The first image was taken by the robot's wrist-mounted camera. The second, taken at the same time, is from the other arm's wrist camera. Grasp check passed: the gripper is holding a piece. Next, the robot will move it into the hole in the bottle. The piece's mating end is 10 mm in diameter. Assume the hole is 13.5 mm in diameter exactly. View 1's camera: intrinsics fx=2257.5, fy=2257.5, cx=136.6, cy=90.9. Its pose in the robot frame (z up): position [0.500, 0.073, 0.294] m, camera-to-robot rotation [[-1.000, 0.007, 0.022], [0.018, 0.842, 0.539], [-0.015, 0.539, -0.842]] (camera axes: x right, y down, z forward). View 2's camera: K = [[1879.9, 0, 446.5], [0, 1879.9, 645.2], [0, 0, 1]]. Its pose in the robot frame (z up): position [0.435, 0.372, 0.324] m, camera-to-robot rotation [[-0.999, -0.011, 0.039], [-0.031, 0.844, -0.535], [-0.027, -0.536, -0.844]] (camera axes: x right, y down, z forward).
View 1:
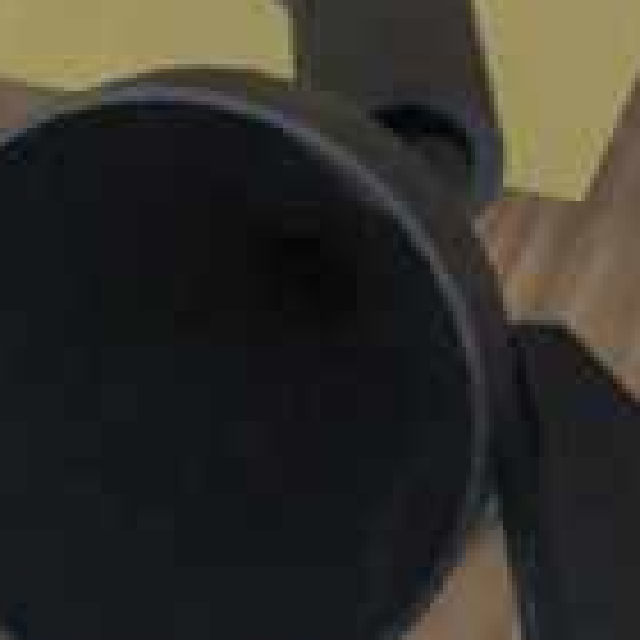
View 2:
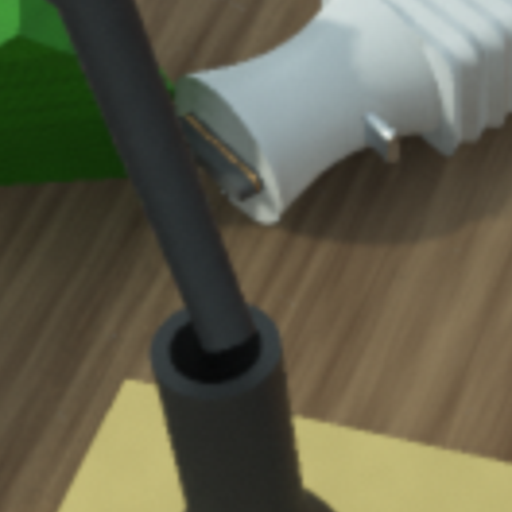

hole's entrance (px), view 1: (403, 166)
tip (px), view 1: (429, 179)
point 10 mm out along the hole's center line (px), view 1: (413, 229)
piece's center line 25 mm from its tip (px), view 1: (372, 228)
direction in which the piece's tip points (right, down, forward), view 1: [0.31, -0.12, 0.94]
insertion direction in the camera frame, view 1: [0.01, -0.54, 0.84]
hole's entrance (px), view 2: (215, 347)
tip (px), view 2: (229, 337)
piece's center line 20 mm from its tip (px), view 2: (176, 207)
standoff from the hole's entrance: 2 mm
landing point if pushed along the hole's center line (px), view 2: (231, 347)
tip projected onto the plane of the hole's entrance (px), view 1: (427, 165)

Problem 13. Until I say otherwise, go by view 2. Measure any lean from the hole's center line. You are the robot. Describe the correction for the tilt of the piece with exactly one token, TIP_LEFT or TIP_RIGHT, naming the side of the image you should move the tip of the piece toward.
TIP_LEFT

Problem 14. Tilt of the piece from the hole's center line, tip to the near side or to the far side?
near side

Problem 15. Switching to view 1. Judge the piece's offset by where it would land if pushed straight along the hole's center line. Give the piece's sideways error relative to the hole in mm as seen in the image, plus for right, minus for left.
+2 mm

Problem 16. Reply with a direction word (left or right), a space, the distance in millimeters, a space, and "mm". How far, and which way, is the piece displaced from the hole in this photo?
right 2 mm

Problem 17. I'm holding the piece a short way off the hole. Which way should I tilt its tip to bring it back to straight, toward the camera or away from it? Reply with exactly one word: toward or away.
toward
